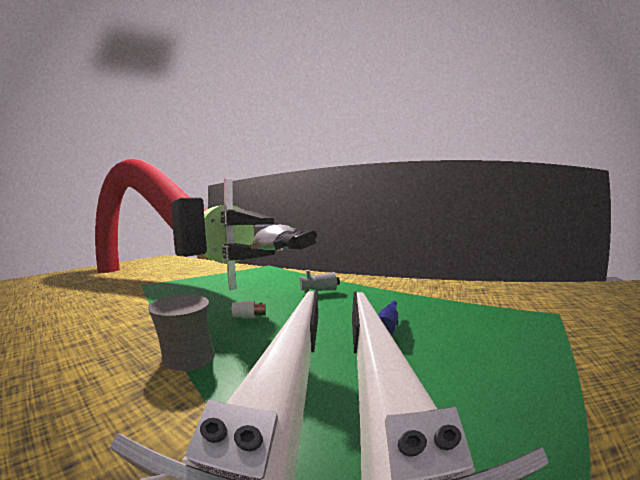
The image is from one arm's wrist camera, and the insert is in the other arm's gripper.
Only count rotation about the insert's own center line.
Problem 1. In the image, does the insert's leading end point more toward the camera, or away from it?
Toward
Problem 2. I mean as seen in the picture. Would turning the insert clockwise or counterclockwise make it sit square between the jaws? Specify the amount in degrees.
15.7 degrees clockwise
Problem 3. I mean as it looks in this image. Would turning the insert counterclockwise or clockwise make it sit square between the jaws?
Clockwise
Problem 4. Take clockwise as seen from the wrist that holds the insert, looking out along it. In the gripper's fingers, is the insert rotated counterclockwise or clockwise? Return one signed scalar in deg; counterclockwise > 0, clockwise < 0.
-15.7
